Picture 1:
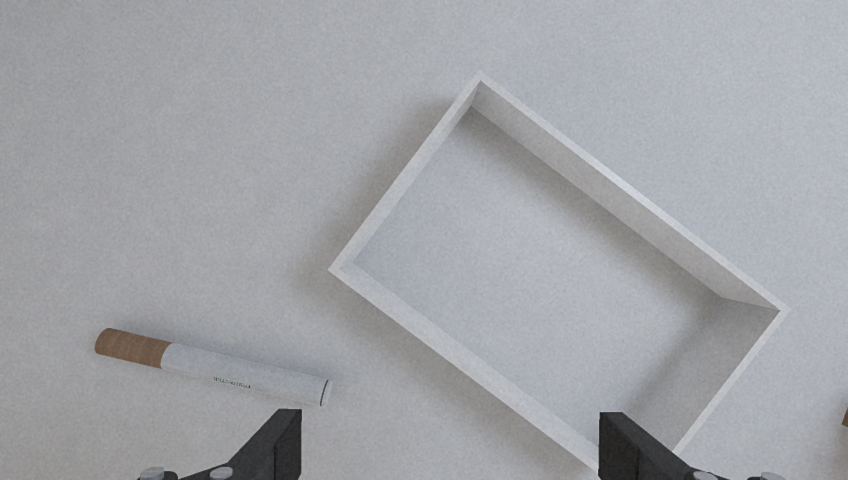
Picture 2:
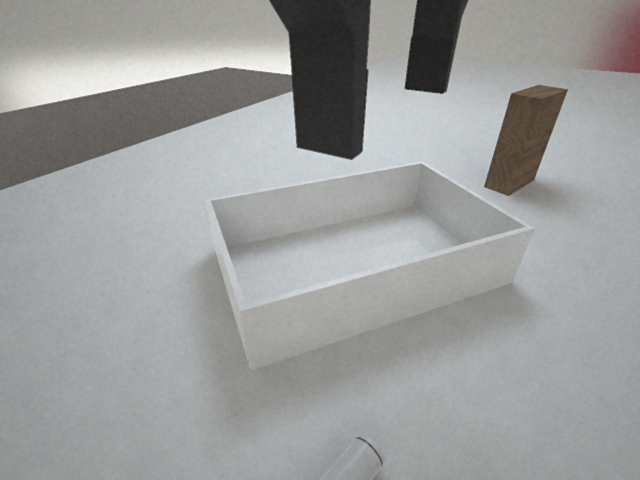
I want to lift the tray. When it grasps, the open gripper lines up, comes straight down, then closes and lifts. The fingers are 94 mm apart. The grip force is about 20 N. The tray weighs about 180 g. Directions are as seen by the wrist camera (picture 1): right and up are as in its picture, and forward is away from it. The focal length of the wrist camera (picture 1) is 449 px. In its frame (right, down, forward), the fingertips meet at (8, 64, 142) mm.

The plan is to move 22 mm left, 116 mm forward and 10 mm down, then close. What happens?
A finger hits the tray on the way in.

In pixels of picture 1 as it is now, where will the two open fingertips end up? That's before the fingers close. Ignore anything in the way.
(318, 368) and (481, 370)
